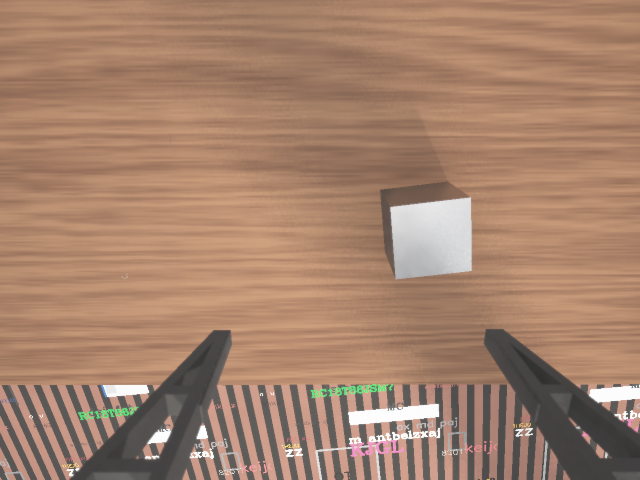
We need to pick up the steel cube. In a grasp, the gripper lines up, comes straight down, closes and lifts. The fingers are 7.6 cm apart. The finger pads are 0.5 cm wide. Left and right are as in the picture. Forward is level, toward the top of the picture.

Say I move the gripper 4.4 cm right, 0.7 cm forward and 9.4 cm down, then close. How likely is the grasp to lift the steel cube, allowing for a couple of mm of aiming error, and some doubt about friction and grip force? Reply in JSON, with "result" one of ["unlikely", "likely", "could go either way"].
{"result": "likely"}

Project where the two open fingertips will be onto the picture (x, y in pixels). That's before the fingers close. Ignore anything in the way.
(355, 223) and (504, 222)

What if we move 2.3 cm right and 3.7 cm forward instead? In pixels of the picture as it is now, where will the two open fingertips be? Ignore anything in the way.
(304, 219) and (586, 217)

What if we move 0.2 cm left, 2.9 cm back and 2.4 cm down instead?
(245, 369) and (445, 368)
